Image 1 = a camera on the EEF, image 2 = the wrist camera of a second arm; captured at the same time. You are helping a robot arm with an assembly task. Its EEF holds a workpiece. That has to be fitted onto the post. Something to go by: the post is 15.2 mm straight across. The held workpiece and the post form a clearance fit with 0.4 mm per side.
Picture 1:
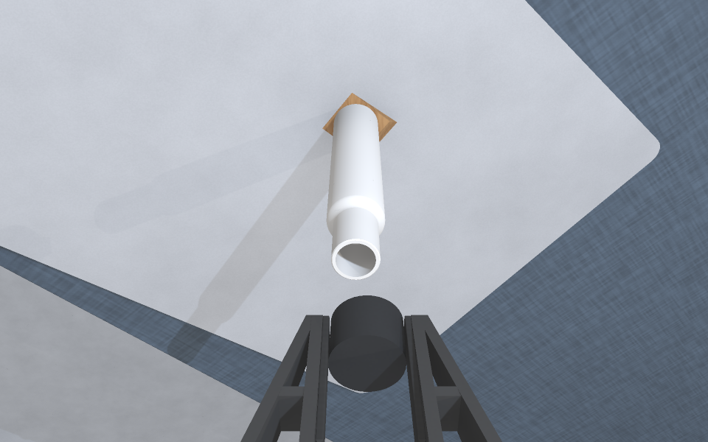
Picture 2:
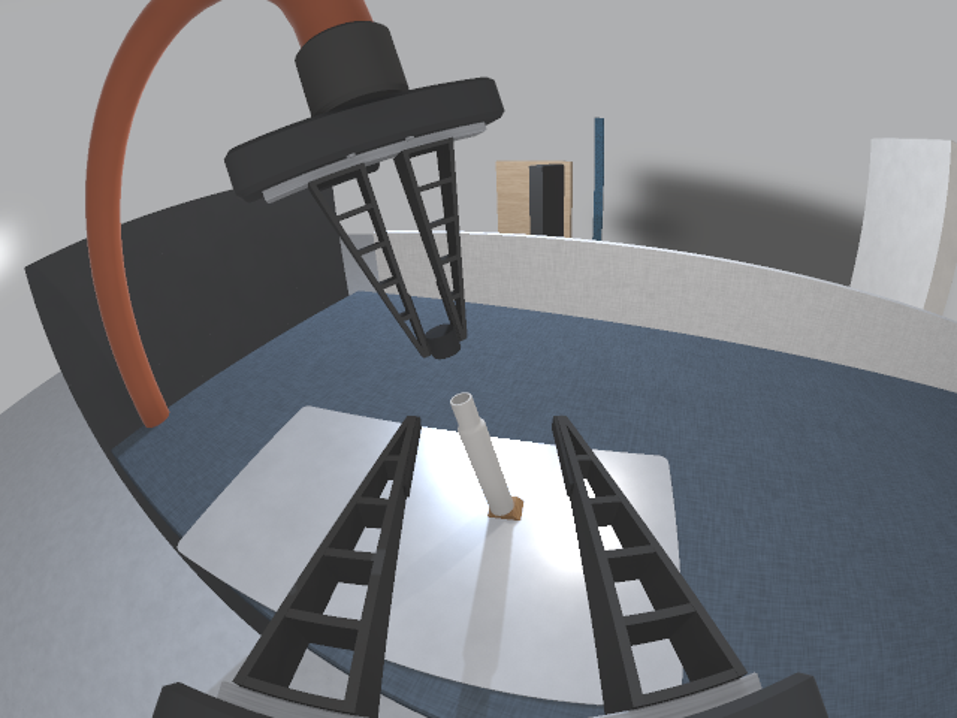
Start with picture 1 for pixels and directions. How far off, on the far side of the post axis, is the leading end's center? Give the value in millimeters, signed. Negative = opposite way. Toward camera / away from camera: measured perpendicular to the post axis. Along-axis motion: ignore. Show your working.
Picture 1: leading end at [367, 322], post at [355, 260]
Picture 2: leading end at [446, 351], post at [460, 398]
Let g be the gap along the axis, d the offset away from picture 1's camera, and s the offset to the right in picture 1
s ≈ 3.0 mm
In picture 1 it looks 16.3 mm out along the axis: 0.56 g + 0.83 d - 0.01 s = 16.3
In picture 2 it looks 31.0 mm out along the axis: 0.87 g - 0.48 d + 0.12 s = 31.0
Solving: g = 33.6 mm, d = -3.0 mm
Answer: -3.0
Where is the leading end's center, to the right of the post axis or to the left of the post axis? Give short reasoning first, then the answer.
Leading end at [367, 322], post at [355, 260]
Gap along the axis ≈ 33.7 mm
Pushed straight on, it lands at [365, 252]
Its miss has a component of 9.8 px to the right
Scale that way ≈ 3.26 px/mm
Offset = 9.8 / 3.26 = 3.0 mm
Answer: Right
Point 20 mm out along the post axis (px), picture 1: [355, 299]
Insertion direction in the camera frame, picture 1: [0.00, -0.50, 0.87]
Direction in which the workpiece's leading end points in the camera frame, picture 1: [0.02, -0.54, 0.84]
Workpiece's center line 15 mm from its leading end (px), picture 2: [439, 330]
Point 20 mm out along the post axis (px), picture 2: [451, 373]
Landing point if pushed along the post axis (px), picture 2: [462, 395]
